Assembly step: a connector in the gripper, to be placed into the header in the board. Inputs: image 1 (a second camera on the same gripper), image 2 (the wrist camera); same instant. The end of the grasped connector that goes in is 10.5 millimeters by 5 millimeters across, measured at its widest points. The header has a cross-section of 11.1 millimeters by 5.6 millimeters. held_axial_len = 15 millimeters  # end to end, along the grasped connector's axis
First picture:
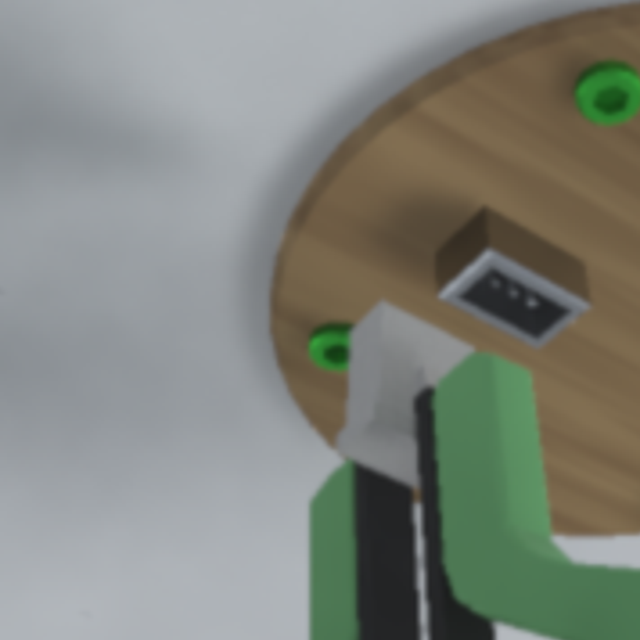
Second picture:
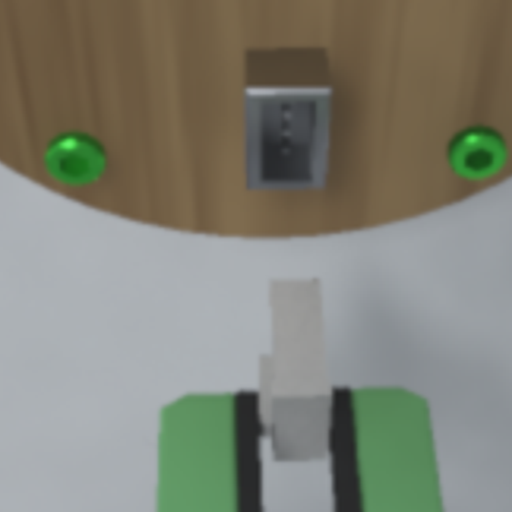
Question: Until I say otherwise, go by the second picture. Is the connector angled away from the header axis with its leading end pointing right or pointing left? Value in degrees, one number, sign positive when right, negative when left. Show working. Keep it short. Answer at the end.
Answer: Leading end at (294, 309)
10 mm back along its center line: (299, 389)
If it were straight, that would be at (299, 387)
The difference has a component of 0.6 px left
At about 10.1 px/mm, that's 0.6 / 10.1 = 0.1 mm
Its rear end leans asin(0.1 / 10) = 1° that way, so its leading end points right
So: 1
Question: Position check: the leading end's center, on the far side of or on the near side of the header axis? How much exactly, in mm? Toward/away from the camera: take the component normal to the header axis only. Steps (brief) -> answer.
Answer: The second picture: leading end at (294, 309), header at (287, 143)
The first picture: leading end at (412, 337), header at (515, 304)
Let g be the gap along the axis, d the offset away from the second picture's camera, and s the offset to the right in the second picture
s ≈ -0.3 mm
In the second picture it looks 17.3 mm out along the axis: 0.67 g + 0.74 d = 17.3
In the first picture it looks 2.0 mm out along the axis: 0.73 g - 0.45 d + 0.51 s = 2.0
Solving: g = 11.1 mm, d = 13.3 mm
So: 13.3 mm to the far side
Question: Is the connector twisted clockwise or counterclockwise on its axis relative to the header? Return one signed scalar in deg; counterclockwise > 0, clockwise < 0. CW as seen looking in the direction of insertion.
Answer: 1
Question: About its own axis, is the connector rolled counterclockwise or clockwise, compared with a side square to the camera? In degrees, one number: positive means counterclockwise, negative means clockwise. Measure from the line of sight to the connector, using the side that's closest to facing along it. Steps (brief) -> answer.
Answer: Across its leading end, its midline runs from (270, 309) to (318, 308)
Square to the camera, that would run from (271, 310) to (318, 307)
So it's rolled about 2° clockwise
So: -2
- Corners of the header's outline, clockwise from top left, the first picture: (456, 297), (491, 266), (572, 310), (537, 339)
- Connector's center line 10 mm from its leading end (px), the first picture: (412, 419)
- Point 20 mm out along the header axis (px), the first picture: (531, 460)
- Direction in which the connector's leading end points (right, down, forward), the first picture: [0.04, -0.70, 0.71]
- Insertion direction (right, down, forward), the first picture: [0.02, -0.72, 0.69]
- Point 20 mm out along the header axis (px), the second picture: (297, 292)
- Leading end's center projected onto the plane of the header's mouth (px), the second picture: (290, 232)
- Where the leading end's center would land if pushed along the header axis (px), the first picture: (410, 253)
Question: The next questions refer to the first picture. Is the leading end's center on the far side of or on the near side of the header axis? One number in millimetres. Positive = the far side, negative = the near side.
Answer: -8.5
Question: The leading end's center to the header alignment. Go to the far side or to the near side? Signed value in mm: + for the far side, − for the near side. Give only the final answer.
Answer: 8.5
